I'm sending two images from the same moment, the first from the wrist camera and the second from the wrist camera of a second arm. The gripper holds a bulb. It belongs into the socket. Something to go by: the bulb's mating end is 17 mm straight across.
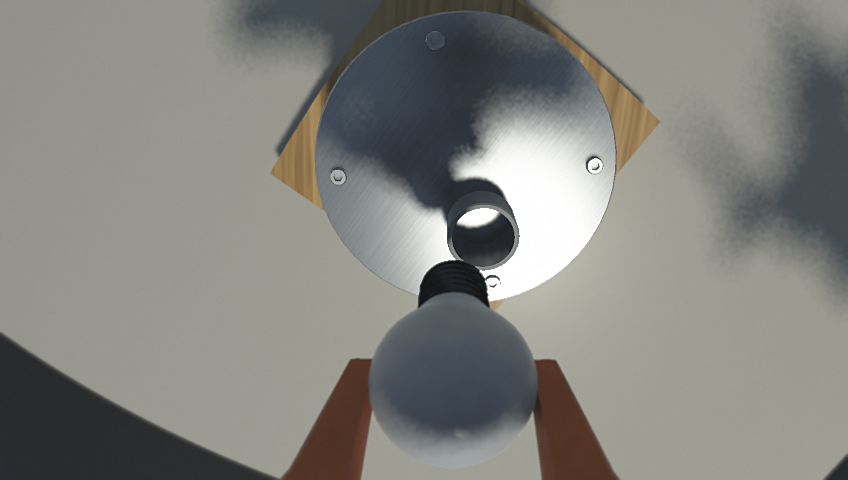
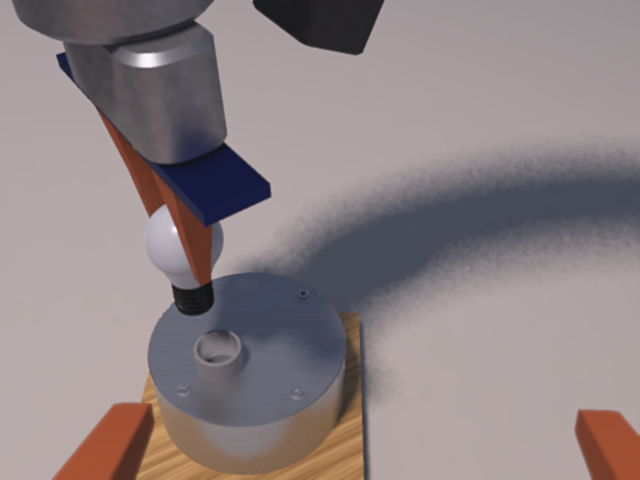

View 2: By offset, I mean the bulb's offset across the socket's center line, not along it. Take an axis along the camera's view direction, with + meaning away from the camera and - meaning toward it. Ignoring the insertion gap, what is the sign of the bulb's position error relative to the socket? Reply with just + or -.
+

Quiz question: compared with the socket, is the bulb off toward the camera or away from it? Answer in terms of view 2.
Away from it

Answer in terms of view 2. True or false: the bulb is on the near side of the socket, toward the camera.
False

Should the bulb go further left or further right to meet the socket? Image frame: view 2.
right

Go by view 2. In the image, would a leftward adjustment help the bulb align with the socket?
No

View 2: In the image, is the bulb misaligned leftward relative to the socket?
Yes
